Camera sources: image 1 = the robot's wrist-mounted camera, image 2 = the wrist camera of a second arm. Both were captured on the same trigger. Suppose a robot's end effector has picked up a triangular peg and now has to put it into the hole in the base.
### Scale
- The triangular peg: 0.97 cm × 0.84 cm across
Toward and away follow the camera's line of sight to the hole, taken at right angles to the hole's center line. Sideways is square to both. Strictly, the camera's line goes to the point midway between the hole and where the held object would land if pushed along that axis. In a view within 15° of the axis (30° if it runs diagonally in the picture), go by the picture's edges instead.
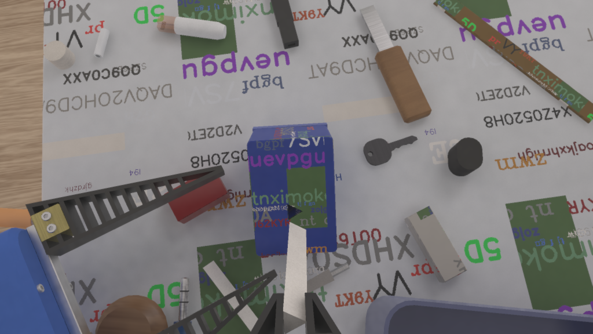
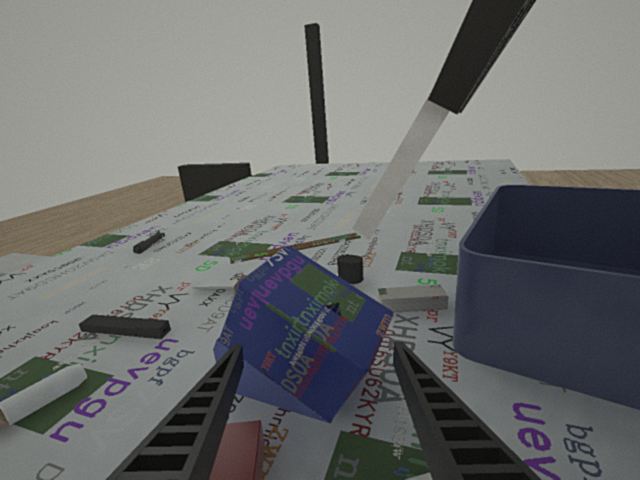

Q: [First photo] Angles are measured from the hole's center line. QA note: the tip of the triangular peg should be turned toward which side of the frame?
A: Left

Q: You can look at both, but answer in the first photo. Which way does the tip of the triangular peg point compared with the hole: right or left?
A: Right

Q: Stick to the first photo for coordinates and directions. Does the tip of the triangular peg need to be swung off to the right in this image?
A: No.

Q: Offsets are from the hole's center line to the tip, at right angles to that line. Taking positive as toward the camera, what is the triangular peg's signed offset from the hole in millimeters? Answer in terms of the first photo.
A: +7.1 mm

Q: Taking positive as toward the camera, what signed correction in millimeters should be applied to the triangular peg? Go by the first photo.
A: -7.1 mm

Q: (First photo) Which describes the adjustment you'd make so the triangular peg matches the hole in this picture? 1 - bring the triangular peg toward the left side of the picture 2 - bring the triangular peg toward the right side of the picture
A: 1

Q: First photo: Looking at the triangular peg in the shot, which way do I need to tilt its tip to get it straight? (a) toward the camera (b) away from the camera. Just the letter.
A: b

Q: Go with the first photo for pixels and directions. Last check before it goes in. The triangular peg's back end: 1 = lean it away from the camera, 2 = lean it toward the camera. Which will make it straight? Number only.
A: 2
